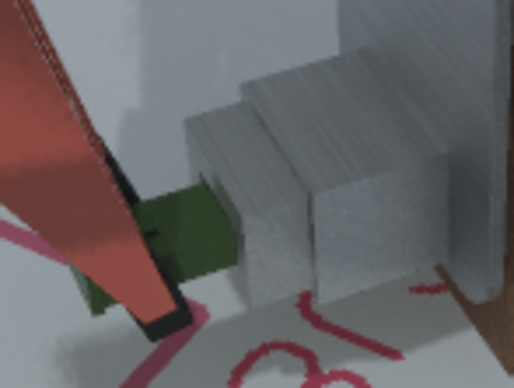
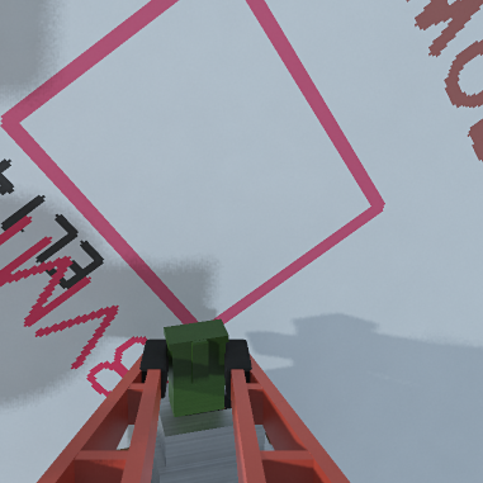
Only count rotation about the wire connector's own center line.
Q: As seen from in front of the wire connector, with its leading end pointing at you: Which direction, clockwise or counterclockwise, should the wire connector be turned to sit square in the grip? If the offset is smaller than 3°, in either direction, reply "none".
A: Counterclockwise
